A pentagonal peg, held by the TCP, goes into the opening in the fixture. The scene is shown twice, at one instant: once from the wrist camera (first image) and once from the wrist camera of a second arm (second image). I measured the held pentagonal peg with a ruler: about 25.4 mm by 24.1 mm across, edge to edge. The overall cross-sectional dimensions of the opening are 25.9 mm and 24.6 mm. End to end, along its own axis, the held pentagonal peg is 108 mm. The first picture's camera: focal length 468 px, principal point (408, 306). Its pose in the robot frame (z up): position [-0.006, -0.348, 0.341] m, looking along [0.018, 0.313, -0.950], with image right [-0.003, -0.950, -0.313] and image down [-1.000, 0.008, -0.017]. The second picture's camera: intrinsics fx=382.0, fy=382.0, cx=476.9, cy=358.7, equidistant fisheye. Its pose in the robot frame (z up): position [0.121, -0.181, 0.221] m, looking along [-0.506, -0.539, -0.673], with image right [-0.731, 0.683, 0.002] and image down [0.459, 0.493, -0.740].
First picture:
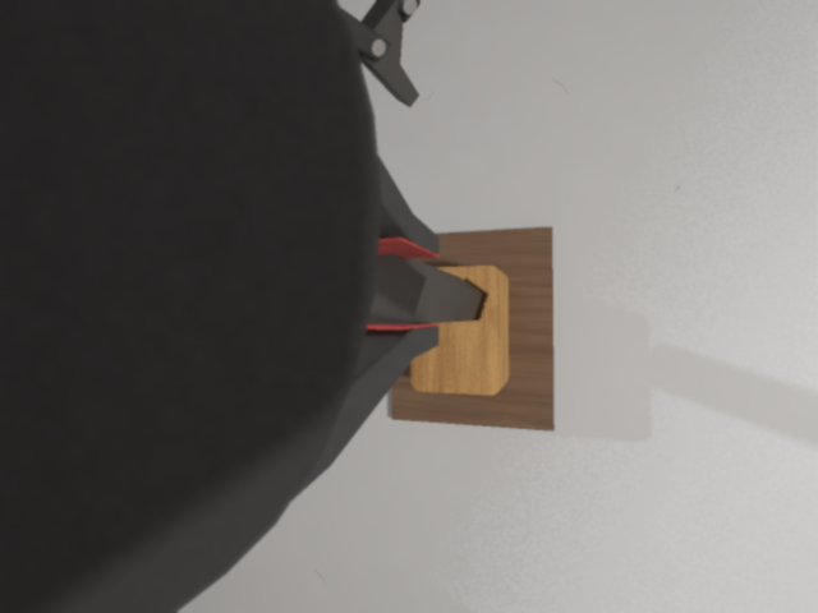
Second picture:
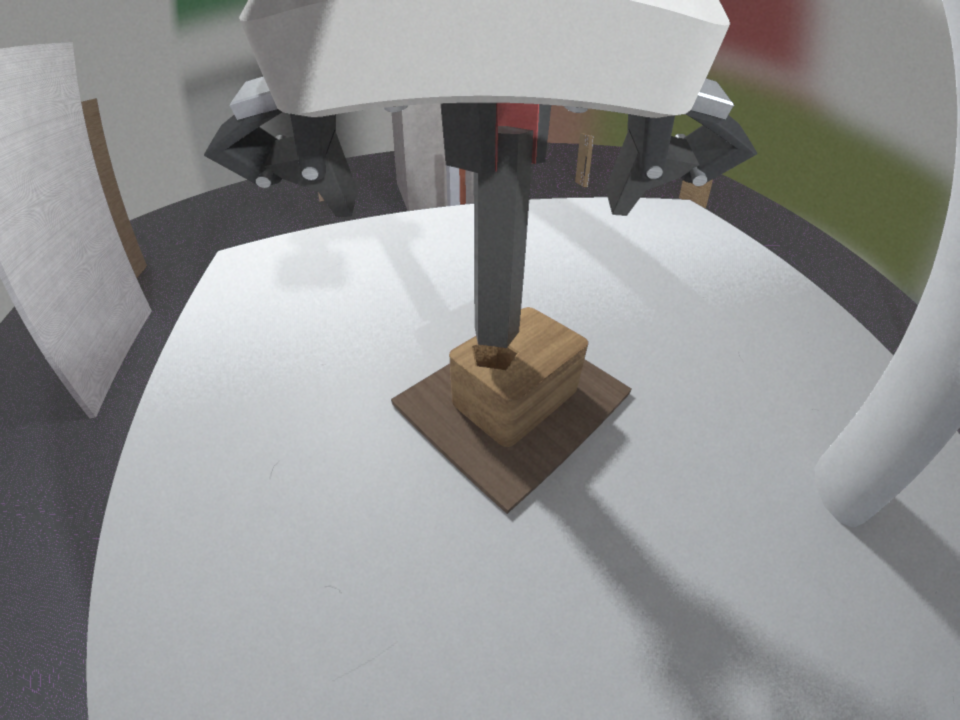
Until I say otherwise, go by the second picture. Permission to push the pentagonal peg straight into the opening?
Yes. It's lined up and straight, so guide it straight in.
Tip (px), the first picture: (459, 301)
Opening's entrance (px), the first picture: (464, 301)
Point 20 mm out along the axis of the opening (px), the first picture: (457, 300)
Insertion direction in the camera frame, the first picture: [0.31, 0.02, 0.95]
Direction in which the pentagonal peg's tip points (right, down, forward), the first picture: [0.31, 0.02, 0.95]
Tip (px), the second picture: (495, 333)
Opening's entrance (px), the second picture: (494, 354)
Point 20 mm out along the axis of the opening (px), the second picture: (495, 326)
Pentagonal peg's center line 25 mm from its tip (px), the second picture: (497, 295)
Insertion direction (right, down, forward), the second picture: [0.00, 0.74, 0.67]
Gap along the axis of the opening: 15 mm
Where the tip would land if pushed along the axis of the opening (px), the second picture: (494, 354)
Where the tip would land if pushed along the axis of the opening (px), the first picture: (464, 301)
